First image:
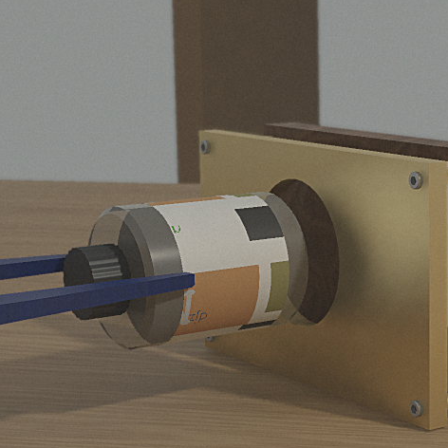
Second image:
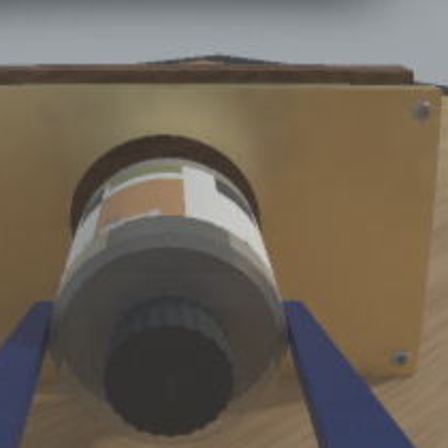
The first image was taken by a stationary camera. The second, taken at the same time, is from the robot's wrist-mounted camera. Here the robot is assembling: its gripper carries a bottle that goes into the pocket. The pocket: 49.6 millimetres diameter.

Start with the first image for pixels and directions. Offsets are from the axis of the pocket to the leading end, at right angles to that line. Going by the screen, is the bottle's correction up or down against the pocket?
The correction is up on the screen.

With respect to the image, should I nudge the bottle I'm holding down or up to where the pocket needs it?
up

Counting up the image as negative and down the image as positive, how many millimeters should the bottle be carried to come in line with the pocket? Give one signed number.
-0.6 mm

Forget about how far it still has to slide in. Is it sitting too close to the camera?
Yes

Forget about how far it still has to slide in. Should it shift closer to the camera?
No

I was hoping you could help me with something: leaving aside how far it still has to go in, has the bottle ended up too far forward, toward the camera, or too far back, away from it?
forward
